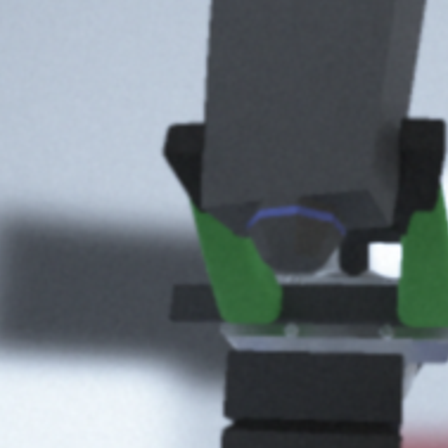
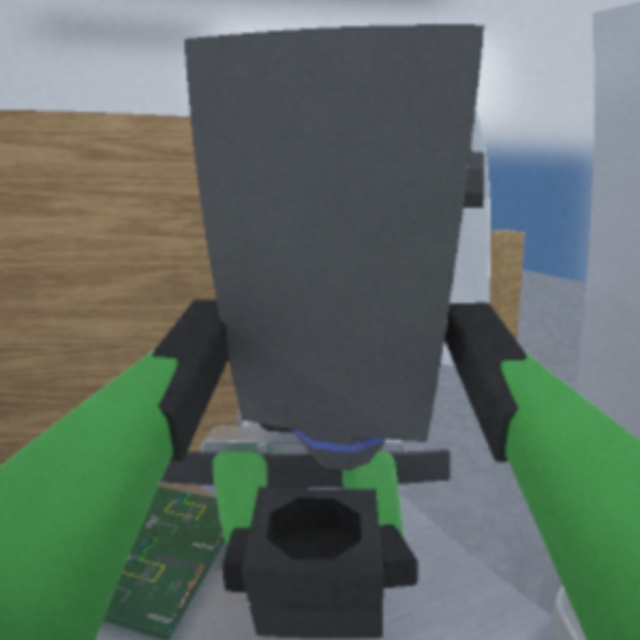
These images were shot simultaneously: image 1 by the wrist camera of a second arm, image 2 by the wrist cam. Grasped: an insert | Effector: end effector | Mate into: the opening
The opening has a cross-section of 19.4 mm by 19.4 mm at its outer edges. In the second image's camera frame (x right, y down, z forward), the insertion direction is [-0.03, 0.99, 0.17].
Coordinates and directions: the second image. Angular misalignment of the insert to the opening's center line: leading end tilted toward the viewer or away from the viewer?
Toward
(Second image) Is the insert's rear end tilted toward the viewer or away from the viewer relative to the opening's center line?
Away
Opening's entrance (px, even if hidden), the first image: (323, 369)
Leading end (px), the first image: (293, 263)
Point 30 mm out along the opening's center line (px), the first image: (331, 214)
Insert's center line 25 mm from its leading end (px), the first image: (303, 146)
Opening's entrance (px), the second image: (314, 526)
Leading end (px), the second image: (343, 454)
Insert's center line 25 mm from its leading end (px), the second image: (340, 332)
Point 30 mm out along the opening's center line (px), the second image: (306, 409)
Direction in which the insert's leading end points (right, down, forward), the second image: [-0.01, 0.99, 0.10]
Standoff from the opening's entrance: 20 mm
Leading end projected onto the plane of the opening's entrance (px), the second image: (345, 527)
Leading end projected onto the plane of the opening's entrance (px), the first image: (286, 369)
